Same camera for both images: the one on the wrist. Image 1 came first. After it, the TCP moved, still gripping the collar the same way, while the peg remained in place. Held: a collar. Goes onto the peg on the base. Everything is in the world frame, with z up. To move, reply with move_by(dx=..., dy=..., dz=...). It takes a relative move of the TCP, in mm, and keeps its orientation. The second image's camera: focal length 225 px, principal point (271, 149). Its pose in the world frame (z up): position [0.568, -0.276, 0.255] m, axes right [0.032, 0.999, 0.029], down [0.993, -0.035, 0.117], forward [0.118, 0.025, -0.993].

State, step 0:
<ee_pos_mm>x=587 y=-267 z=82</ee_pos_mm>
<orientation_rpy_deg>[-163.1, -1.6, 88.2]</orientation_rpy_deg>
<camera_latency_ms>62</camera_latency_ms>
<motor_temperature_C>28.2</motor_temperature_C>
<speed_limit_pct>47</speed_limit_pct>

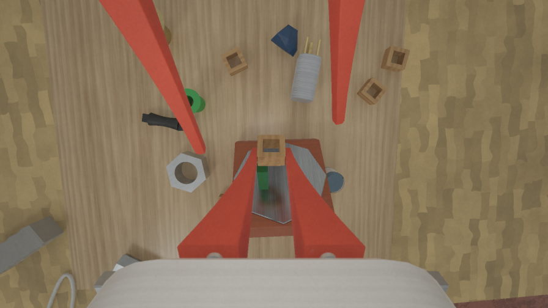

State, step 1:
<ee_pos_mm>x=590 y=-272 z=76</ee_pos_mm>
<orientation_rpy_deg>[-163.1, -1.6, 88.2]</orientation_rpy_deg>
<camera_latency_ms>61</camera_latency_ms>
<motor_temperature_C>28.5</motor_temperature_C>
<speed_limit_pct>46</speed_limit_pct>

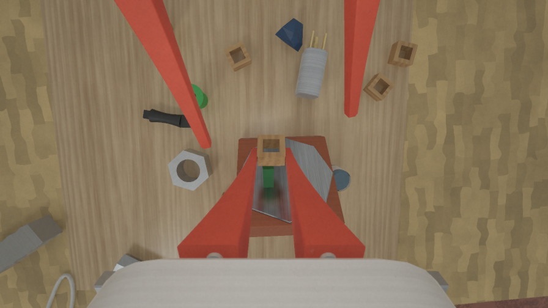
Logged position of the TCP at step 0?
x=587 y=-267 z=82
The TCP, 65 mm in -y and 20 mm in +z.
move_by(dx=0, dy=-65, dz=20)
